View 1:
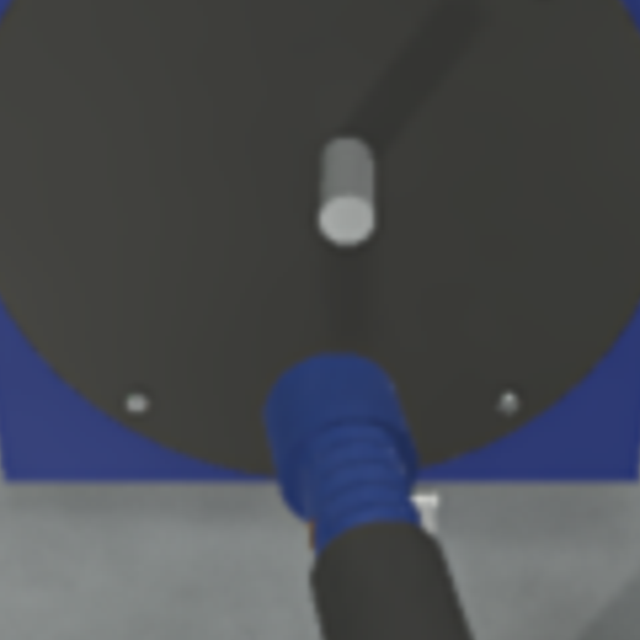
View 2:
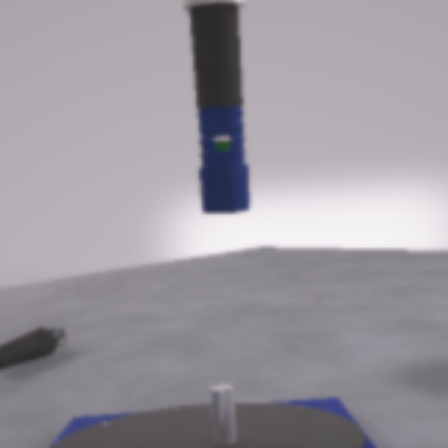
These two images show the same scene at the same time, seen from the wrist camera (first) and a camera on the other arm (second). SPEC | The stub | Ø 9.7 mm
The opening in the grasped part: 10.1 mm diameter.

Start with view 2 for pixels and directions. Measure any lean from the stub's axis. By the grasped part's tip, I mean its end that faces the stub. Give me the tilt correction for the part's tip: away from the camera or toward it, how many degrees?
Toward the camera, 10°

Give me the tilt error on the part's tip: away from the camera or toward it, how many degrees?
Away from the camera, 10°

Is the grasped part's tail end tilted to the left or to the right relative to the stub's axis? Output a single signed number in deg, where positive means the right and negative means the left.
0

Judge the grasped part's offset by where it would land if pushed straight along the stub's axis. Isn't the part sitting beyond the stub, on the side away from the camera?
Yes

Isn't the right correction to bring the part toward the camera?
Yes

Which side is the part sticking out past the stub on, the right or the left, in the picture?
right

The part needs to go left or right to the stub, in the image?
Left
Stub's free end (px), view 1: (347,219)
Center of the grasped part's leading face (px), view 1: (330,408)
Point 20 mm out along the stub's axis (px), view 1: (347,277)
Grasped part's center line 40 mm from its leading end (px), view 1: (385,600)
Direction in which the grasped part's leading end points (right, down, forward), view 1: [-0.22, -0.55, 0.80]
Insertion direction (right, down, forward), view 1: [-0.04, -0.57, 0.82]
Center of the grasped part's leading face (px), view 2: (226,210)
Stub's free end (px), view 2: (221,387)
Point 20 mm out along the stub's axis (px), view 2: (217,338)
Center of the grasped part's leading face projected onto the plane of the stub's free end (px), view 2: (238,384)
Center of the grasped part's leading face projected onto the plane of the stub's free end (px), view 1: (333,184)
